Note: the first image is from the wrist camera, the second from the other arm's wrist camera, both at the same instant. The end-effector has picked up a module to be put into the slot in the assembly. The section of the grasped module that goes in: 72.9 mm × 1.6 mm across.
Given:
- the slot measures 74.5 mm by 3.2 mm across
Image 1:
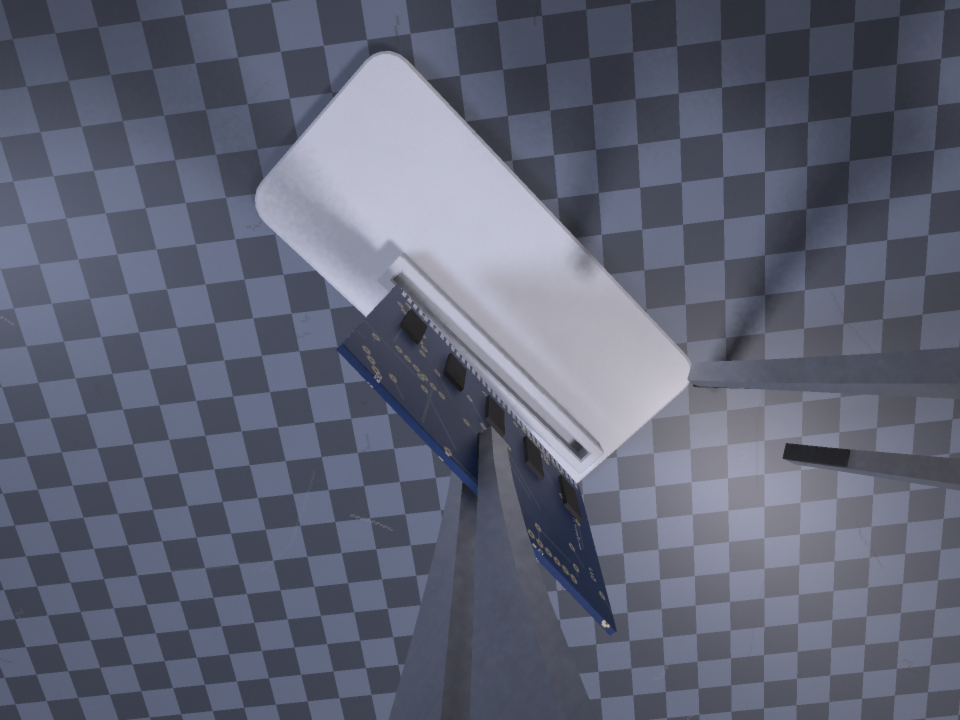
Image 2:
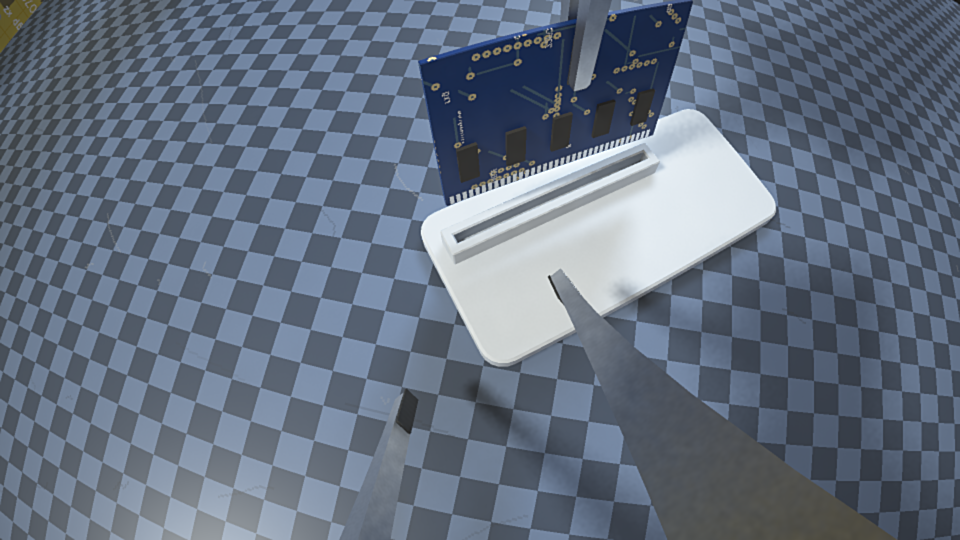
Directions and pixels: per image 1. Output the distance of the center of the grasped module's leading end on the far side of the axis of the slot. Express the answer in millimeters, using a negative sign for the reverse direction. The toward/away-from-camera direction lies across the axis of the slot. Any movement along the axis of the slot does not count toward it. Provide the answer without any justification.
2.3
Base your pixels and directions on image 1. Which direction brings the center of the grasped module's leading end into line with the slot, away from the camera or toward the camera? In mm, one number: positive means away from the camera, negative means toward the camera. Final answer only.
-2.3
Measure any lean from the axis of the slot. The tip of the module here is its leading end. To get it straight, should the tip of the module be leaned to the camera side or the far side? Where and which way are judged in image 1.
Lean it 2° to the far side.
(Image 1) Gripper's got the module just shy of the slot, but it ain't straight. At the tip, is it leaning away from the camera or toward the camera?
Toward
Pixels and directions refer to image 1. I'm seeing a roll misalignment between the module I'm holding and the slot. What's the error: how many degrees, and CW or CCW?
5° CW
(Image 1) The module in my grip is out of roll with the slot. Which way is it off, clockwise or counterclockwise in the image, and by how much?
Clockwise, by 5°.
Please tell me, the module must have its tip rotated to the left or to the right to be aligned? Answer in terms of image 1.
To the left.
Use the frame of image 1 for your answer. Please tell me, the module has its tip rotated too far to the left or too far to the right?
Too far to the right.
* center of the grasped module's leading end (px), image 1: [490, 391]
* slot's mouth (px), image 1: [494, 370]
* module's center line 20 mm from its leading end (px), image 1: [489, 422]
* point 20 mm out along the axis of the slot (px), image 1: [496, 392]
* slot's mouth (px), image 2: [558, 192]
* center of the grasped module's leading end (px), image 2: [556, 165]
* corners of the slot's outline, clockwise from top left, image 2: [453, 234], [643, 151], [648, 157], [457, 242]
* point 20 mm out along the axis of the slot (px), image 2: [565, 155]
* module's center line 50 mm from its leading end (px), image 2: [569, 35]
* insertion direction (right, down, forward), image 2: [0.02, 0.42, 0.91]
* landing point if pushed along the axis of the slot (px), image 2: [552, 187]
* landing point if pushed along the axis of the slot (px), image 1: [489, 378]
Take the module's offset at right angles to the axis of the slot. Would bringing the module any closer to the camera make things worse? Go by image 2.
No
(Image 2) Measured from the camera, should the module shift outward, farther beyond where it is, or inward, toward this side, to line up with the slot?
Inward
